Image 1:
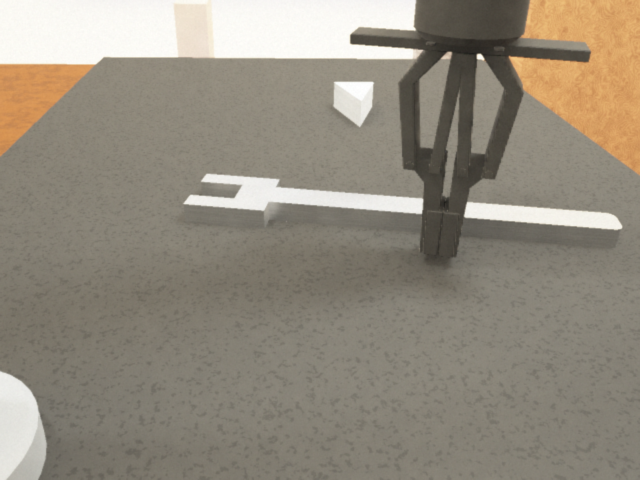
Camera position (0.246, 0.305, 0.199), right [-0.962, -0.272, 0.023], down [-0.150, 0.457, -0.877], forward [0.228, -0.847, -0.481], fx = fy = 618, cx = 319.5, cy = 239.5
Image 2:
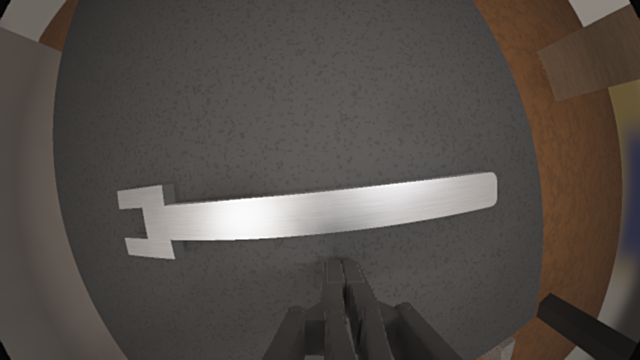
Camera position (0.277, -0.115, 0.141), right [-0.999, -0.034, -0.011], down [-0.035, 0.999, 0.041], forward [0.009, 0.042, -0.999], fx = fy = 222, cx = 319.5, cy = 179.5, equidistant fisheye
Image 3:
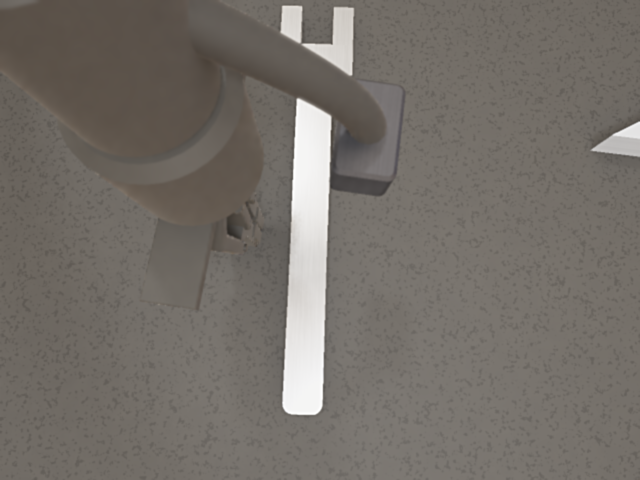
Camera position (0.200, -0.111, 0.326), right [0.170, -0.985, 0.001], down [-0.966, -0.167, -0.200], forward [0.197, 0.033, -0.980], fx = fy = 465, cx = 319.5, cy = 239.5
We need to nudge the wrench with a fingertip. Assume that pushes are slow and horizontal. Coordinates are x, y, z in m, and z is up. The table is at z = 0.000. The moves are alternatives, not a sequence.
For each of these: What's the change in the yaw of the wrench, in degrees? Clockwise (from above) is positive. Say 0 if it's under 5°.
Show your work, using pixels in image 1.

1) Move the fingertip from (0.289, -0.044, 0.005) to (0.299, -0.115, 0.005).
Center of mass: (379, 211)
Path: (396, 246) to (399, 200)
Looking along the push, its line passes 0.014 m right of the center of mass.
Pushing on the right turns it counterclockwise.
Answer: -20

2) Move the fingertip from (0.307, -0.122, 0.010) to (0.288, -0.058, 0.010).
Center of mass: (379, 211)
Path: (390, 188) to (402, 229)
Looking along the push, its line passes 0.012 m left of the center of mass.
Pushing on the left turns it clockwise.
Answer: 12
